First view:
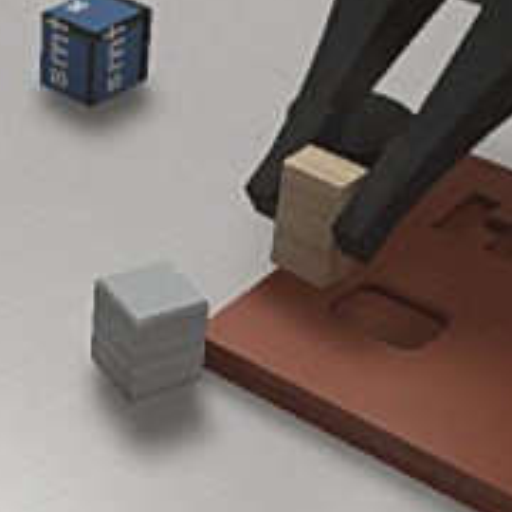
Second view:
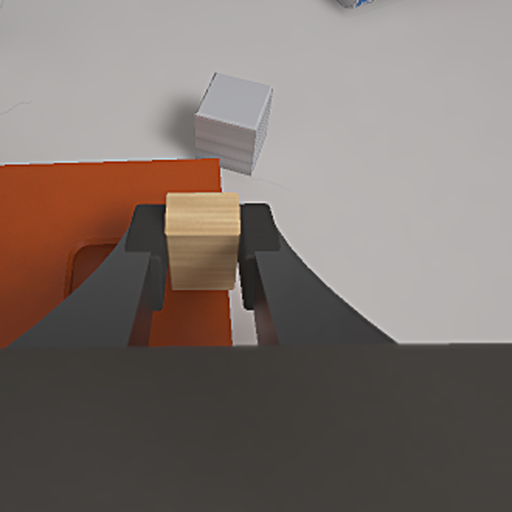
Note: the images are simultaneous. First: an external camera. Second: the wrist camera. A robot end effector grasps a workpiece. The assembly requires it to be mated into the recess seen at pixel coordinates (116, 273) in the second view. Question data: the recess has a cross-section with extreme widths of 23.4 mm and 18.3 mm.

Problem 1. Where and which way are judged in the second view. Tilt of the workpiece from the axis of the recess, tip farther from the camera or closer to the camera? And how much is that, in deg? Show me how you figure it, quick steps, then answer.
If it were straight, the workpiece would be seen about 26° from end-on
It's seen about 26° from end-on
Its upper end leans 26 - 26 = 0°
Answer: 0°
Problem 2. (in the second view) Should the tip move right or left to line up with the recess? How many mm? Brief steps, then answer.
Tip at (202, 270), recess at (116, 273)
Gap along the axis ≈ 1.5 mm
Pushed straight in, it lands at (203, 273)
Its miss has a component of 85.2 px right
Scale that way ≈ 3.99 px/mm
Offset = 85.2 / 3.99 = 21.4 mm
Answer: 21.4 mm left
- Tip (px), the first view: (309, 266)
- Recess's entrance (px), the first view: (387, 312)
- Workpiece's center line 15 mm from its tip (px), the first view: (318, 211)
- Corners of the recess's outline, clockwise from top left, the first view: (321, 308), (364, 274), (454, 315), (412, 352)
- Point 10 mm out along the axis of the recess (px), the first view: (395, 275)
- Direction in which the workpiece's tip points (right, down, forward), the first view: [-0.01, 0.79, 0.61]
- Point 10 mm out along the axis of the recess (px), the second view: (111, 254)
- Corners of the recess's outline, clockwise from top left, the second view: (73, 242), (163, 239), (163, 305), (66, 309)
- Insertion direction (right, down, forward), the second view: [-0.01, 0.59, 0.81]
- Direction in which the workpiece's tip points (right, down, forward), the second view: [-0.01, 0.59, 0.81]
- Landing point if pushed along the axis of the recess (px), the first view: (308, 271)
